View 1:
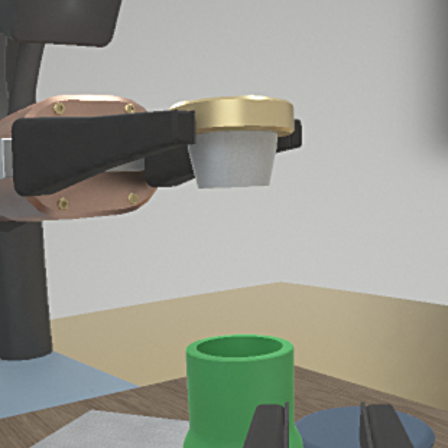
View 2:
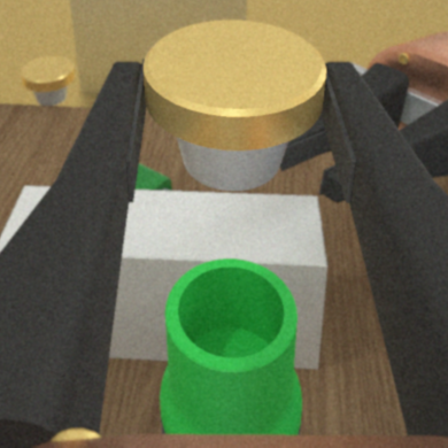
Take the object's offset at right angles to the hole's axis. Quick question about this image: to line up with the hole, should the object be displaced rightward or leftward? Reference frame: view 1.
It should be displaced rightward.
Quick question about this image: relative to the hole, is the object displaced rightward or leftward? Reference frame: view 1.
It's displaced leftward.
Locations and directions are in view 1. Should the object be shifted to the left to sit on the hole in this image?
No
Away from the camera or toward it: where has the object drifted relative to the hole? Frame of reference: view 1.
Away from it
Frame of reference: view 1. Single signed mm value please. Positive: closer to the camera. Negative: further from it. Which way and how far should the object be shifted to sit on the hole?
1
